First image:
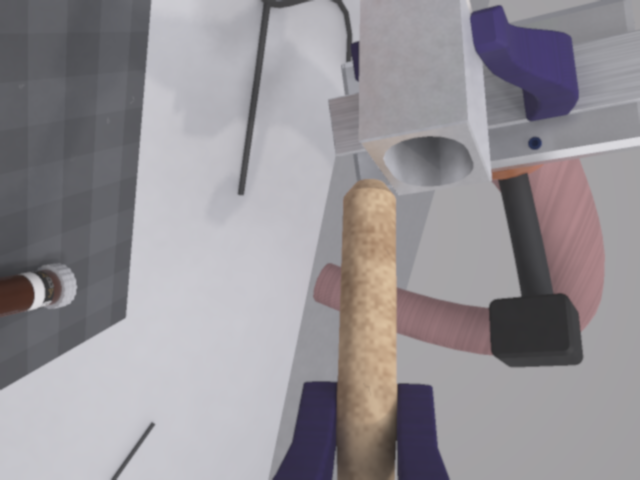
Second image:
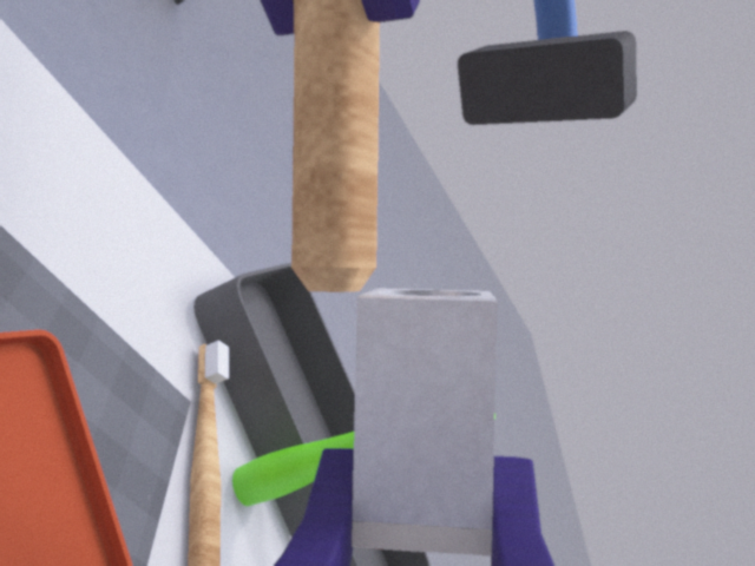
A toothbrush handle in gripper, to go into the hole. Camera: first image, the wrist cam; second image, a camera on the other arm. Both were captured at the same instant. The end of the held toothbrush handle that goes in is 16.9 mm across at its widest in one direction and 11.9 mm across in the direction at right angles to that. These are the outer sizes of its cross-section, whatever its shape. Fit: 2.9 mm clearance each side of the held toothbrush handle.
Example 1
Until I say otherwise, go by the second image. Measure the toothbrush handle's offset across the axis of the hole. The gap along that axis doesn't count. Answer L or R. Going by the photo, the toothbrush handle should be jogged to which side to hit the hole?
R
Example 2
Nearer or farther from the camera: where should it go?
farther
